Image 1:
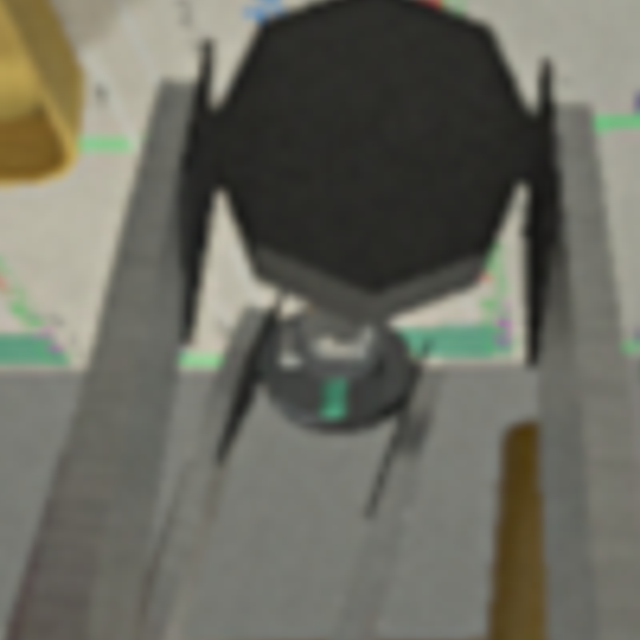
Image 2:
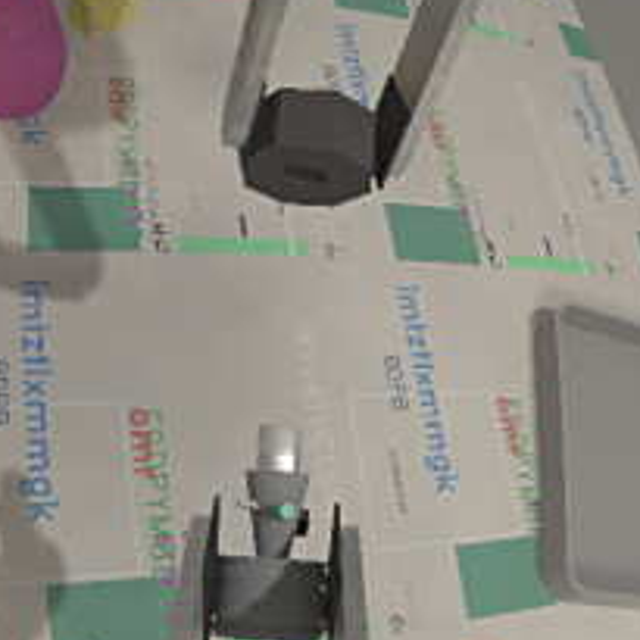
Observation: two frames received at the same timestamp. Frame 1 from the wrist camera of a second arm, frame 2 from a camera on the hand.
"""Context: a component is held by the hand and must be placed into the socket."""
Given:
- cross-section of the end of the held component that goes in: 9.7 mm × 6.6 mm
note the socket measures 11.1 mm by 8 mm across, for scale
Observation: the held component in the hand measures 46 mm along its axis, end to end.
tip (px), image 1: (338,323)
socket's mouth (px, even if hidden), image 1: (360,191)
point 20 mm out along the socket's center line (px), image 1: (353,240)
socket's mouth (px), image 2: (305,175)
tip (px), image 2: (280,428)
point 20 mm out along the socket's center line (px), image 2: (298,250)
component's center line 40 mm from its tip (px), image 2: (269,610)
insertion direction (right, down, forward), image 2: [0.08, -0.98, 0.18]
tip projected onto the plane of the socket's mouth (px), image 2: (303,173)
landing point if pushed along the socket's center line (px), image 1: (353,198)
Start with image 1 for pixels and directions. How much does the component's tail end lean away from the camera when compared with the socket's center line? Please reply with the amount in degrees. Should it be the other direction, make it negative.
1
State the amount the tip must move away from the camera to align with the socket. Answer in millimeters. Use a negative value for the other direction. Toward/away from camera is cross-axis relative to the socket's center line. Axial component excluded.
0.8
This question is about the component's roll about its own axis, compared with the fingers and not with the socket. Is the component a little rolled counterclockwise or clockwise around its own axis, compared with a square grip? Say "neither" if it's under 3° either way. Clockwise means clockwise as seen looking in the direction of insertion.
clockwise
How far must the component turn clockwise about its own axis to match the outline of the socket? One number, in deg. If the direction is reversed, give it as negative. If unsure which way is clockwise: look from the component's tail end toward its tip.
4
